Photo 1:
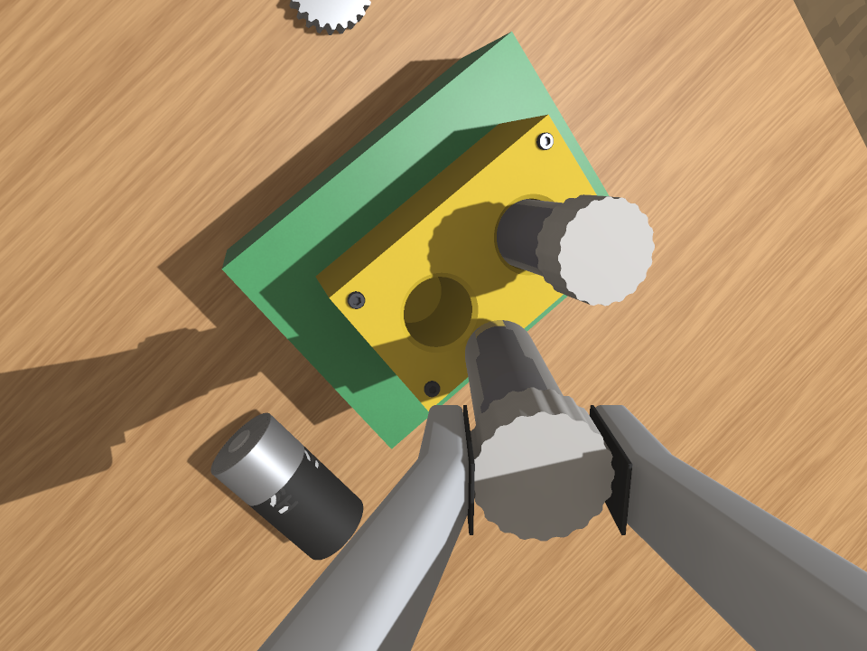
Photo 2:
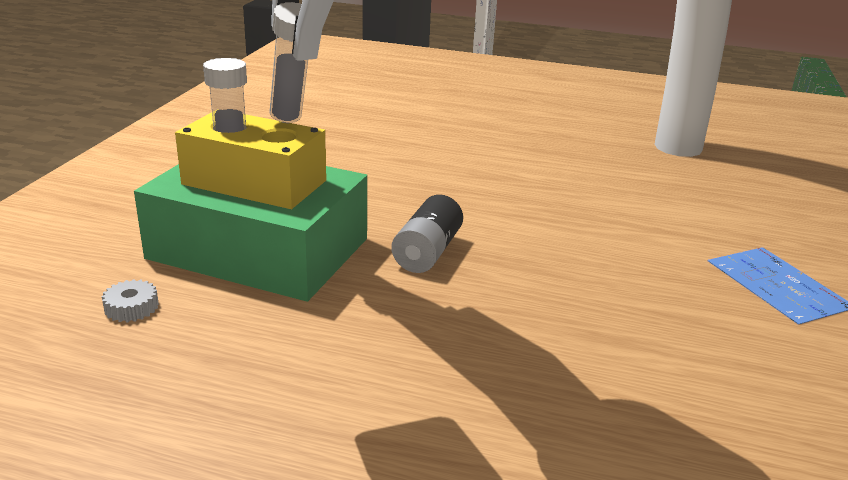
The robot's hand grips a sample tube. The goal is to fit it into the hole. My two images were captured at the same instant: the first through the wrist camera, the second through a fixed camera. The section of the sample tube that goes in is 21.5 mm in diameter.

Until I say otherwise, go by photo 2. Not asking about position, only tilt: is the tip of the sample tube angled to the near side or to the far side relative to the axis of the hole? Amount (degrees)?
Far side, 15 degrees
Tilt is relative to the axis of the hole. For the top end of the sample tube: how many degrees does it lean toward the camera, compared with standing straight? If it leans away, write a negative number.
+15°
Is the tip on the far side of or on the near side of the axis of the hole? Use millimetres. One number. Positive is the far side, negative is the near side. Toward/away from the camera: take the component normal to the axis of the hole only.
20.6
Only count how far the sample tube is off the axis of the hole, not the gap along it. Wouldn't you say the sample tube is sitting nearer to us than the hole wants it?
No
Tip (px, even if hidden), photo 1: [499, 352]
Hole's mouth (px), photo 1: [439, 313]
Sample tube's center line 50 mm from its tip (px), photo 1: [522, 420]
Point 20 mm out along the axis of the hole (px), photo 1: [461, 329]
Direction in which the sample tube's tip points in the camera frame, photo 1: [0.00, -0.26, 0.96]
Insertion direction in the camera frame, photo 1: [-0.29, -0.24, 0.93]
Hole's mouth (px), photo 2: [278, 135]
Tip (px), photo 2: [285, 114]
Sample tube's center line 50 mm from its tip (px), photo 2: [292, 50]
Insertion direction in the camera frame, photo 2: [-0.04, 0.87, 0.49]
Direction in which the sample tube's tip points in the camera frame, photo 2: [-0.20, 0.71, 0.68]
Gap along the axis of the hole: 6.6 mm
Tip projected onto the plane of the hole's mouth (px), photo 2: [285, 123]
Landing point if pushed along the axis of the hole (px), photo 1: [491, 346]
